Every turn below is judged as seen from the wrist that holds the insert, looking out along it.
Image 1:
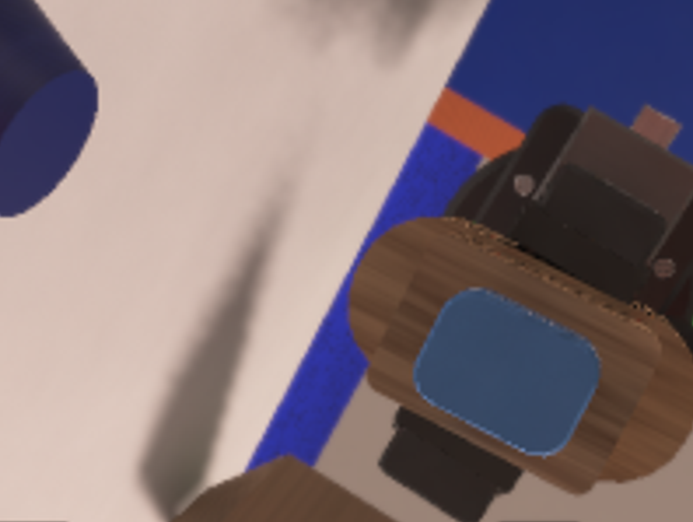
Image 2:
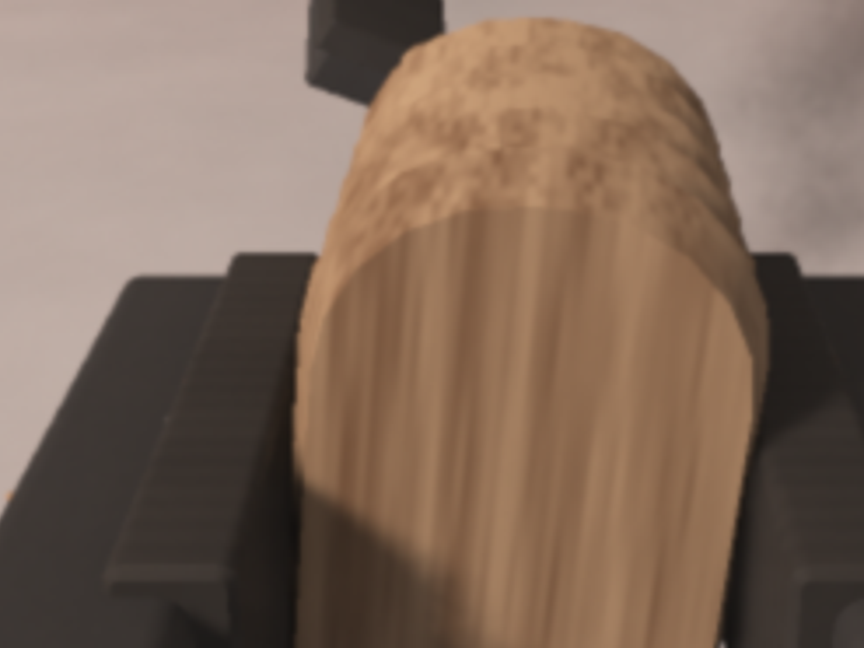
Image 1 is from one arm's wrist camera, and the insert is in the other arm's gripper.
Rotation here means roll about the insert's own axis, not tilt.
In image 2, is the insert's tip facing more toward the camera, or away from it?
Away

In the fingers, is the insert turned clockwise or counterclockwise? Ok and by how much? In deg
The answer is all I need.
5.1° clockwise

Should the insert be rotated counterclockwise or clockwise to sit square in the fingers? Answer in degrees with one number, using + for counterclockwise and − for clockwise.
5.1
